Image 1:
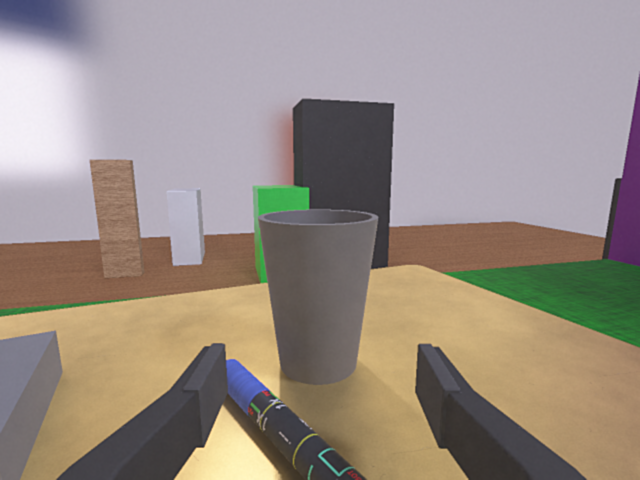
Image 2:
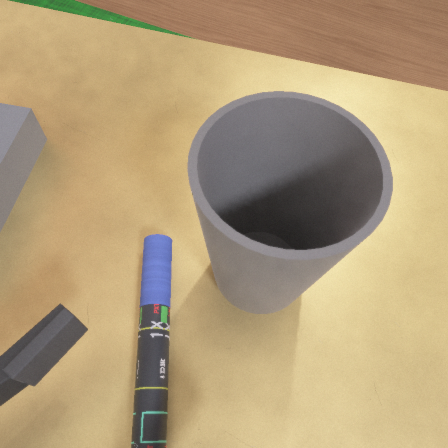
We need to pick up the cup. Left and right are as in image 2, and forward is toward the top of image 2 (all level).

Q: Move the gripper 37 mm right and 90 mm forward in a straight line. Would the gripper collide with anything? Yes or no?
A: Yes
